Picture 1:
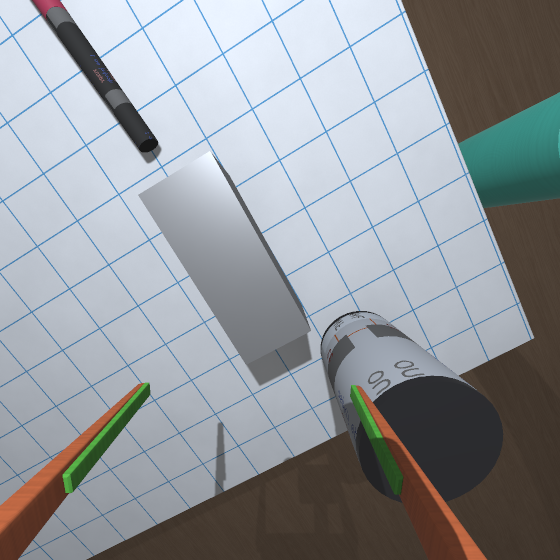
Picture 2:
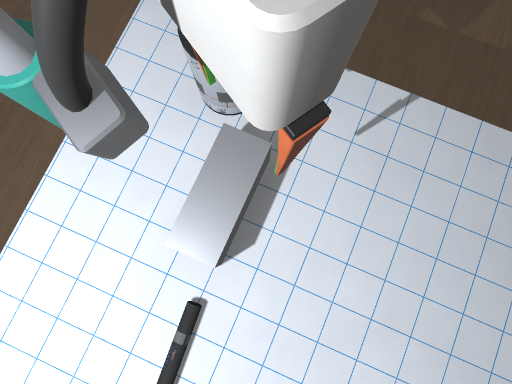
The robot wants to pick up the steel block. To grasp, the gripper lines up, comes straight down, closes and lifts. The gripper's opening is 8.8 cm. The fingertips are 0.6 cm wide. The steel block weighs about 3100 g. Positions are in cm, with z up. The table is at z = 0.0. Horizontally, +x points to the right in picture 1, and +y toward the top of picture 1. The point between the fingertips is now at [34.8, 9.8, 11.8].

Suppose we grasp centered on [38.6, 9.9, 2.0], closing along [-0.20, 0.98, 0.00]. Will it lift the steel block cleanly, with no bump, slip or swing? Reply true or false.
false
